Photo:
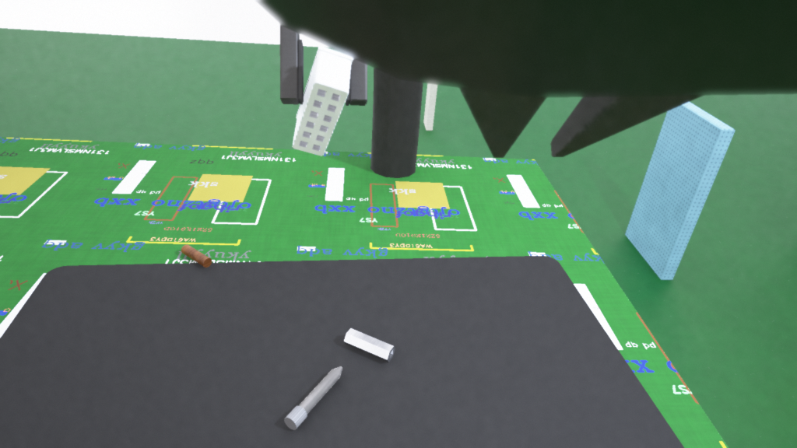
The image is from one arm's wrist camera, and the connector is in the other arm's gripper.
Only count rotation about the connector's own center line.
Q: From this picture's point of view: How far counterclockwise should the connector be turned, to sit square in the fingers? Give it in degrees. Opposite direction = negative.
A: +17
